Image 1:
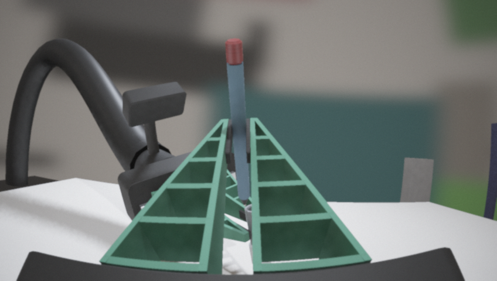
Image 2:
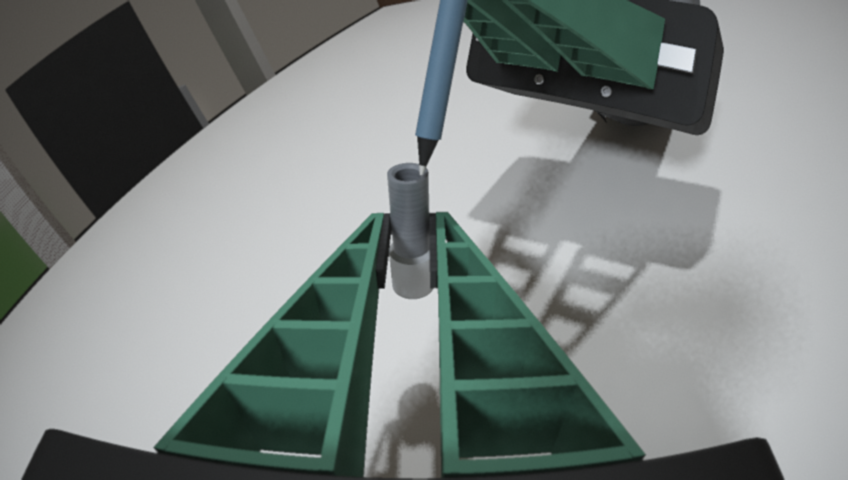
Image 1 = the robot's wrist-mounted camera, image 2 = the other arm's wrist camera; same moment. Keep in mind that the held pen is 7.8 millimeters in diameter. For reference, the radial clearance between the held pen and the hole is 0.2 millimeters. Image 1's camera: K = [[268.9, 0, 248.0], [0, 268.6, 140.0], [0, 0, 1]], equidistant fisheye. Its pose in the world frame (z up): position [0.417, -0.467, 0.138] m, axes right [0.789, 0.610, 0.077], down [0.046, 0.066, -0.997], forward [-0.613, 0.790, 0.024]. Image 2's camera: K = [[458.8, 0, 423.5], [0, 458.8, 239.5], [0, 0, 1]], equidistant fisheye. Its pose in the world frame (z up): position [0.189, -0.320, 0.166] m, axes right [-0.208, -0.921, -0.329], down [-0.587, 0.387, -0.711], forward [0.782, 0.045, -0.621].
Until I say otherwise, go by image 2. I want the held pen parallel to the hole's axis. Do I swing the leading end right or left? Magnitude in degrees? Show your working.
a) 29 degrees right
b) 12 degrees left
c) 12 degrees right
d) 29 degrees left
Leading end at (421, 174)
50 mm back along its center line: (452, 7)
If it were straight, that would be at (416, 3)
The difference has a component of 39.9 px right
At about 3.77 px/mm, that's 39.9 / 3.77 = 10.6 mm
Its rear end leans asin(10.6 / 50) = 12° that way, so its leading end points left
Final answer: c
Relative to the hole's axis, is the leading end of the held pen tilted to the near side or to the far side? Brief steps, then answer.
If it were straight, the held pen would be seen about 59° from end-on
It's seen about 81° from end-on
Its rear end leans 81 - 59 = 22° to the far side, so its leading end points to the near side
Final answer: Near side
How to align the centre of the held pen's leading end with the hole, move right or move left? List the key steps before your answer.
Leading end at (421, 174), hole at (407, 172)
Gap along the axis ≈ 1.8 mm
Pushed straight in, it lands at (421, 180)
Its miss has a component of 13.4 px right
Scale that way ≈ 3.34 px/mm
Offset = 13.4 / 3.34 = 4.0 mm
Final answer: Left
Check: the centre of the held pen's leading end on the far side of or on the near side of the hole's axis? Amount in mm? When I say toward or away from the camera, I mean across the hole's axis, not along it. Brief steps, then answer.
Image 2: leading end at (421, 174), hole at (407, 172)
Image 1: leading end at (244, 206), hole at (253, 207)
Let g be the gap along the axis, d the offset away from image 2's camera, and s the offset to the right in image 2
s ≈ 4.0 mm
In image 2 it looks -0.8 mm out along the axis: 0.86 g + 0.51 d - 0.01 s = -0.8
In image 1 it looks 2.0 mm out along the axis: 0.9 g - 0.34 d - 0.28 s = 2.0
Solving: g = 1.8 mm, d = -4.5 mm
Final answer: 4.5 mm to the near side
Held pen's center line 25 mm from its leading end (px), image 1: (242, 180)
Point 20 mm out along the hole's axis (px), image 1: (249, 181)
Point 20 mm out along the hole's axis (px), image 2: (404, 112)
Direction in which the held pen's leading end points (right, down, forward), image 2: [-0.18, 0.94, 0.28]
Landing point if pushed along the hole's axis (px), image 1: (245, 208)
